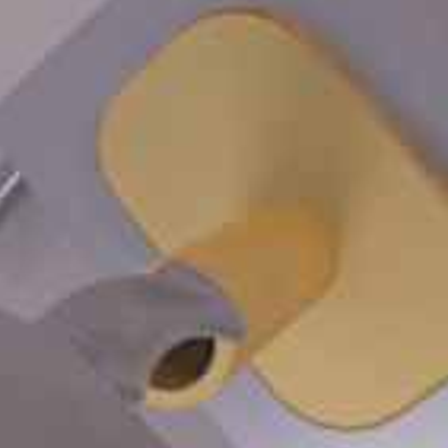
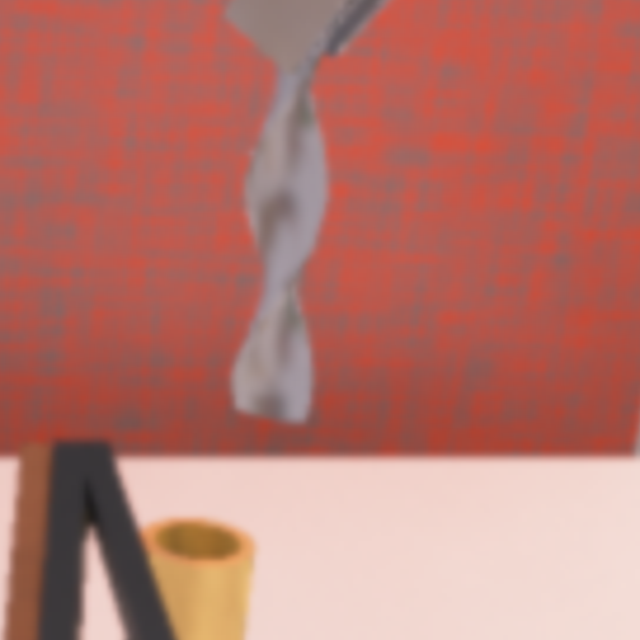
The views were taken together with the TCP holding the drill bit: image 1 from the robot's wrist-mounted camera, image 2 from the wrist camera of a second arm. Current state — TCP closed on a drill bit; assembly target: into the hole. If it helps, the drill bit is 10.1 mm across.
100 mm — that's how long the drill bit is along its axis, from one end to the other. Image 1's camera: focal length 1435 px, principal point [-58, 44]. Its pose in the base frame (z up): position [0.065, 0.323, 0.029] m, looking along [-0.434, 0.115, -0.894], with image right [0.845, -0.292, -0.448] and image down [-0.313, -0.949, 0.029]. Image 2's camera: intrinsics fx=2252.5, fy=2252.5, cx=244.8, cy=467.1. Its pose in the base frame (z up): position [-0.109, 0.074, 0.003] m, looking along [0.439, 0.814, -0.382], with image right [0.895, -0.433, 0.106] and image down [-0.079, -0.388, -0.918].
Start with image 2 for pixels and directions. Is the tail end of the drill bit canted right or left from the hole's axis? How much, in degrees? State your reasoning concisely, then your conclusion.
Leading end at [270, 412]
30 mm back along its center line: [286, 182]
If it were straight, that would be at [297, 184]
The difference has a component of 11.2 px left
At about 8.17 px/mm, that's 11.2 / 8.17 = 1.4 mm
Its tail end leans asin(1.4 / 30) = 3° that way, so its leading end points right
Answer: left, 3°
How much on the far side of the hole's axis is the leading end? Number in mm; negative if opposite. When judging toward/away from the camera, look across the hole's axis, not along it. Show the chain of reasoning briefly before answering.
Image 2: leading end at [270, 412], hole at [197, 541]
Image 1: leading end at [202, 300], hole at [163, 338]
Let g be the gap along the axis, d the offset away from image 2's camera, and s the offset to the right in image 2
s ≈ 7.3 mm
In image 2 it looks 17.3 mm out along the axis: 0.91 g + 0.41 d - 0.01 s = 17.3
In image 1 it looks -4.9 mm out along the axis: 0.38 g - 0.67 d - 0.64 s = -4.9
Solving: g = 15.1 mm, d = 8.9 mm
Answer: +8.9
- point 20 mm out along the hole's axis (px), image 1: [95, 384]
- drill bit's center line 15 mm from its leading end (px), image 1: [143, 329]
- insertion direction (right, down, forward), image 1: [0.45, -0.03, 0.89]
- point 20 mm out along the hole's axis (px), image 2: [213, 394]
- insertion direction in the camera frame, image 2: [-0.11, 0.92, 0.38]
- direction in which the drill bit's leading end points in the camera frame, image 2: [-0.06, 0.93, 0.36]
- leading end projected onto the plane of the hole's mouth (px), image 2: [257, 519]
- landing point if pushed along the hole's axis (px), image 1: [245, 272]
